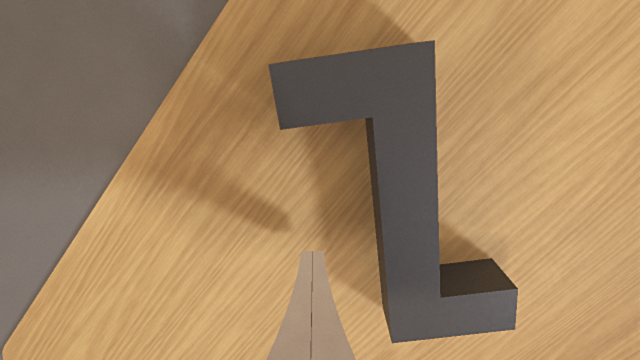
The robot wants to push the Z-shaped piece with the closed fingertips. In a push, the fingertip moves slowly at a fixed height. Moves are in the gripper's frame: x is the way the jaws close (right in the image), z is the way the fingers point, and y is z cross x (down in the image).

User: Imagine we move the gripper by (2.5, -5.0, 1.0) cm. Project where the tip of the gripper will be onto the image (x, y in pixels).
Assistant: (392, 110)

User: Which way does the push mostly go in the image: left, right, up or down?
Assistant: up

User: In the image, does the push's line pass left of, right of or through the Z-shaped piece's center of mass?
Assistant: Left of it

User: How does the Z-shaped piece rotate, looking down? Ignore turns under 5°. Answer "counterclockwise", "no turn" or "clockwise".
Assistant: clockwise
